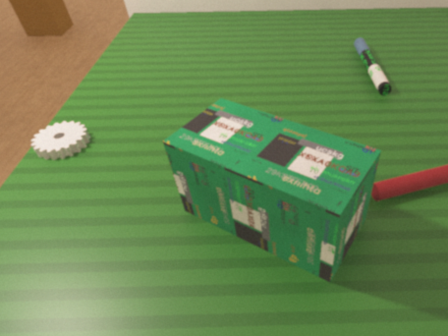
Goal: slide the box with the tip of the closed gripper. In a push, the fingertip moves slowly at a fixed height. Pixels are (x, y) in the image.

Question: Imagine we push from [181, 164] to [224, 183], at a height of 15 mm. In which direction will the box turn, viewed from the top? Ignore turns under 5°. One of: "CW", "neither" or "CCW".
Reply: neither
